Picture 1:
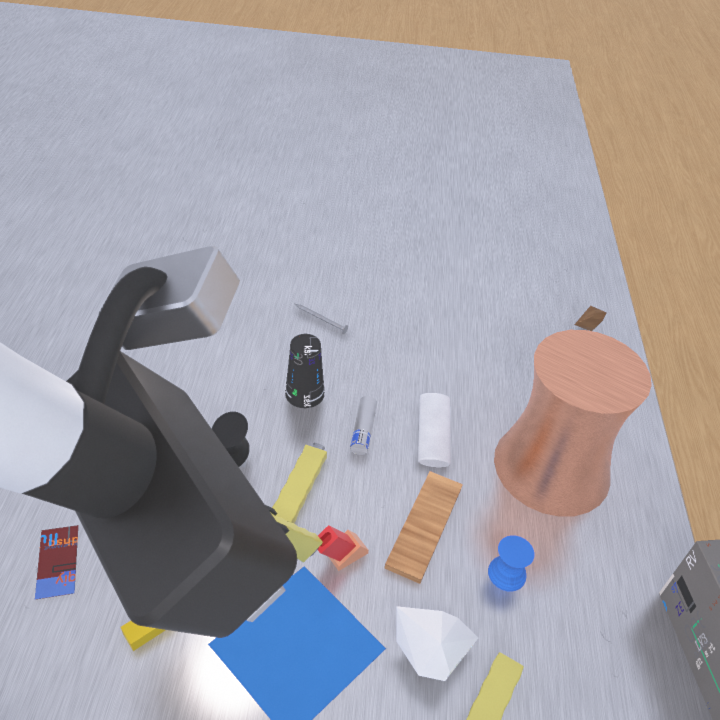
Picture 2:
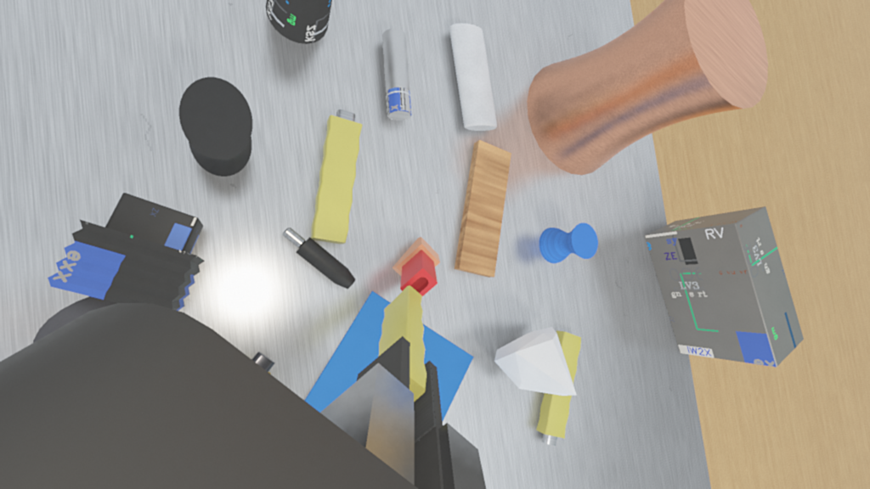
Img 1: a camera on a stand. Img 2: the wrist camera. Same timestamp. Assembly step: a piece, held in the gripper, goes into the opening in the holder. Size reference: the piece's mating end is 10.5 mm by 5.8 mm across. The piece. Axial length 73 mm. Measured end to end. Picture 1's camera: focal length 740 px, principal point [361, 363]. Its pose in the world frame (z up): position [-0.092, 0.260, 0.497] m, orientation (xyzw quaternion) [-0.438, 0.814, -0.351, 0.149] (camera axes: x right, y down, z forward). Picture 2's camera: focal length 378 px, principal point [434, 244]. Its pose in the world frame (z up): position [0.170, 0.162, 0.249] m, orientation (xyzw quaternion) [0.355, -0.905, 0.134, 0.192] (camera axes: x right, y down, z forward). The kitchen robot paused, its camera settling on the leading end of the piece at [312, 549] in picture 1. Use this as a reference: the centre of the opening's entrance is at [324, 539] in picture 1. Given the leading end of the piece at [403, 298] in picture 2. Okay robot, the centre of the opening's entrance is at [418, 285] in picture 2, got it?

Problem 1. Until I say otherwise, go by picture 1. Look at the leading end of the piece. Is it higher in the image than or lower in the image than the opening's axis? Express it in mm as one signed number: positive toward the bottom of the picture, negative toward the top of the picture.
8.8
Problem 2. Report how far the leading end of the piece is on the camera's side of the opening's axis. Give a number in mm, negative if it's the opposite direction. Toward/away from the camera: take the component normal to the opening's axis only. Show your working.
Picture 1: tip at [312, 549], opening at [324, 539]
Picture 2: tip at [403, 298], opening at [418, 285]
Let g be the gap along the axis, d the offset away from picture 1's camera, and s the offset downward in picture 1
s ≈ 8.8 mm
In picture 1 it looks 4.2 mm out along the axis: 0.47 g + 0.88 d - 0.02 s = 4.2
In picture 2 it looks 5.8 mm out along the axis: 0.39 g - 0.35 d + 0.85 s = 5.8
Solving: g = 0.1 mm, d = 4.9 mm
Answer: -4.9
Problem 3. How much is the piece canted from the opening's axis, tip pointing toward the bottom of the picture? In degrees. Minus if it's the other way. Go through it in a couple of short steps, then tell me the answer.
Tip at [312, 549]
30 mm back along its center line: [291, 540]
If it were straight, that would be at [291, 540]
The difference has a component of 0.0 px toward the top of the picture
At about 1.69 px/mm, that's 0.0 / 1.69 = 0.0 mm
Its rear end leans asin(0.0 / 30) = 0° that way
Answer: 0
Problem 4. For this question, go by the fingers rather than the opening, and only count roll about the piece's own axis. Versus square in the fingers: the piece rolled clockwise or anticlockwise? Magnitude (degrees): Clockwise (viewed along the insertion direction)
Anticlockwise, 3°
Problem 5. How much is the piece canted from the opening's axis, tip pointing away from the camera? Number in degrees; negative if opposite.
0
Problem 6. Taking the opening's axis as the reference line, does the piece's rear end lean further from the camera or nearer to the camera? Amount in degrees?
0°
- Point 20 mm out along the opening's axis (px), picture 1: [311, 532]
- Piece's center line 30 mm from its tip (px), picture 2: [401, 329]
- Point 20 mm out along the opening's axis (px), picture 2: [419, 303]
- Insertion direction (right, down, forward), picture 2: [-0.06, -0.29, 0.95]
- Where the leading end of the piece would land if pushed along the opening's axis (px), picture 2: [403, 298]
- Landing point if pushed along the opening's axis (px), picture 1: [313, 549]
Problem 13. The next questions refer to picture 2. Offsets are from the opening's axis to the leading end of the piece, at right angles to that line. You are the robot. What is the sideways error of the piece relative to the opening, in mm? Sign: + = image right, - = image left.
-7.5 mm
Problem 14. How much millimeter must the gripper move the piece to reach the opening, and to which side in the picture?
7.5 mm to the right
